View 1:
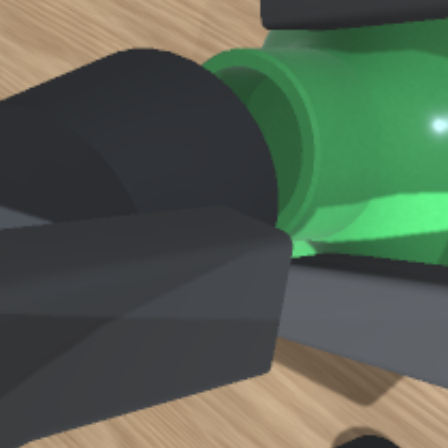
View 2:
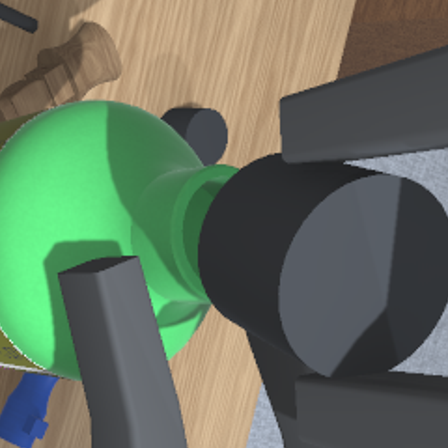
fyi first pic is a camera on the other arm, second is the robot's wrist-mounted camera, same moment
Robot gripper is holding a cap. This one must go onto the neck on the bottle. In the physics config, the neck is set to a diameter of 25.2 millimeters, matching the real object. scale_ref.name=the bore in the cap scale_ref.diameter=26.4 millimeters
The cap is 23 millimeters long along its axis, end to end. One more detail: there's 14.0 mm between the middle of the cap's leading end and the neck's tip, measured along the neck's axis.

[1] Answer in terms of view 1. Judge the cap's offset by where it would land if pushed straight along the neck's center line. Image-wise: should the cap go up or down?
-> Up
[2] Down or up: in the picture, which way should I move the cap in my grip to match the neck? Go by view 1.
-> up
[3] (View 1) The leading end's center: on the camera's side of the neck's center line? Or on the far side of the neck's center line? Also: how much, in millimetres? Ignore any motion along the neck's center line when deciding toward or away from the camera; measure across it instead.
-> camera's side, 1.3 mm
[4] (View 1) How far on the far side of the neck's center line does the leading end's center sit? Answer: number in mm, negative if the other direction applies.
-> -1.3
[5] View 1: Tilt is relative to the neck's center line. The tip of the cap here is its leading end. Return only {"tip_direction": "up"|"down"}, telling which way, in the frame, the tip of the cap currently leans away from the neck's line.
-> {"tip_direction": "up"}
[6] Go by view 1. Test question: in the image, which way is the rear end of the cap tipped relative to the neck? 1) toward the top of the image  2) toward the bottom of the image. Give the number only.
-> 2
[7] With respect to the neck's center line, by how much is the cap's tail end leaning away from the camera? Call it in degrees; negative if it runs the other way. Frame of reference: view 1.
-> -10
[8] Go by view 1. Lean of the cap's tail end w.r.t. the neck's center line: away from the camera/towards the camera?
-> towards
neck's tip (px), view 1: (237, 147)
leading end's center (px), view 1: (162, 172)
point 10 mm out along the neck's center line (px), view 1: (178, 151)
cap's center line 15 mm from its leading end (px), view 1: (83, 217)
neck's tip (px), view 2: (226, 233)
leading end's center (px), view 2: (278, 242)
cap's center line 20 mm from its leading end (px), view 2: (356, 274)
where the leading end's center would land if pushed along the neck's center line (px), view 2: (220, 245)
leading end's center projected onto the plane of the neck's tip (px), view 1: (246, 165)
